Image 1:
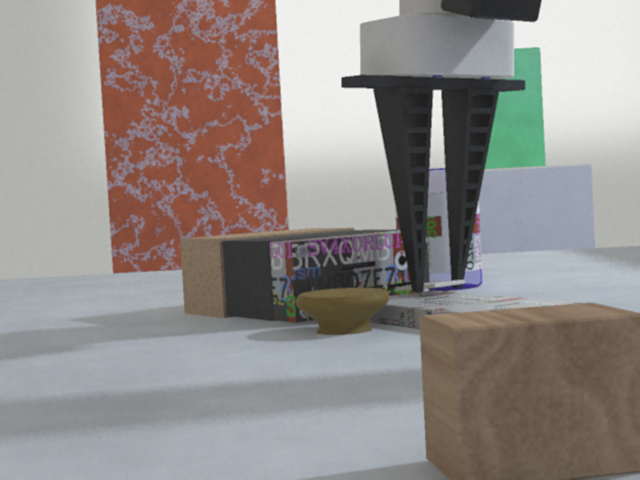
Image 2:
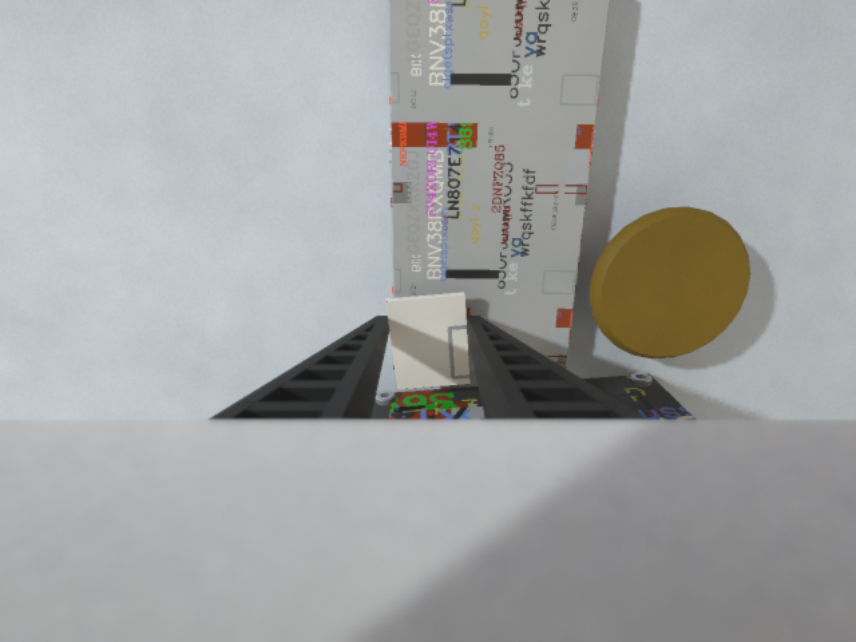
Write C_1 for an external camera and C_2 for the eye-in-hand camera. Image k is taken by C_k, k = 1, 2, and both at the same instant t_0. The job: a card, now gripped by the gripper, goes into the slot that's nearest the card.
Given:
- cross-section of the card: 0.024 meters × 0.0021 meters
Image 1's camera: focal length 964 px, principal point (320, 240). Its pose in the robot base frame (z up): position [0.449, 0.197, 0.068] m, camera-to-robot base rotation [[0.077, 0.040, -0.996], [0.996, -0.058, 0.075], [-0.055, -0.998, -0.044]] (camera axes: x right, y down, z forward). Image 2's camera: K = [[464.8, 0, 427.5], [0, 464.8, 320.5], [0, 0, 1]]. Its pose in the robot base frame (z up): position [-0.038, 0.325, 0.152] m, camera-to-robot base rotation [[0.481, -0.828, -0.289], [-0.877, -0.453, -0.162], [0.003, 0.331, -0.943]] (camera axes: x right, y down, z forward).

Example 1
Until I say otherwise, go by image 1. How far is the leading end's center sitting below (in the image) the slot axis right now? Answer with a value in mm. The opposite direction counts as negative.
0.8

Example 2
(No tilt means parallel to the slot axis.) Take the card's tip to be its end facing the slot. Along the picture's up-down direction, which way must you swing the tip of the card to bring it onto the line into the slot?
Upward

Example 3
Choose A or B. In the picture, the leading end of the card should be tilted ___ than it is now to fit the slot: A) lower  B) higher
B

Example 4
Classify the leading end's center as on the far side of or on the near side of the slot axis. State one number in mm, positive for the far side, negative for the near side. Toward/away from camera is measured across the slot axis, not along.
-1.5

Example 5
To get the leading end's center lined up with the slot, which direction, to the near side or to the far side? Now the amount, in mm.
1.5 mm to the far side

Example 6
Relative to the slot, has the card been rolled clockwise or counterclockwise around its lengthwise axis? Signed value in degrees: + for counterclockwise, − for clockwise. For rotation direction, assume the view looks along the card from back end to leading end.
0.0

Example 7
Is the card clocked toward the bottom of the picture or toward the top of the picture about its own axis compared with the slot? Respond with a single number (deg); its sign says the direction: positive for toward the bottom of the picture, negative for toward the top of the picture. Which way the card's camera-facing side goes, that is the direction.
0.0
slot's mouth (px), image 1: (403, 285)
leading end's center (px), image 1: (410, 287)
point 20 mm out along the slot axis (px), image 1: (427, 286)
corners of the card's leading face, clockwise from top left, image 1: (394, 287), (425, 283), (425, 286), (395, 290)
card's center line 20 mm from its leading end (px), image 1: (434, 284)
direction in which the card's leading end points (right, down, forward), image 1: [-0.61, 0.10, 0.79]
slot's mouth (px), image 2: (430, 407)
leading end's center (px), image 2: (433, 385)
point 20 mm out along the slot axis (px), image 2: (426, 352)
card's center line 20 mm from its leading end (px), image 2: (428, 331)
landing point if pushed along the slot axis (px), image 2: (435, 405)
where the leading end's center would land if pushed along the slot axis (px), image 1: (401, 286)

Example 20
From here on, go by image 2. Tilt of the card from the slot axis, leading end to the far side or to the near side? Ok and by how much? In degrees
5.7° to the far side
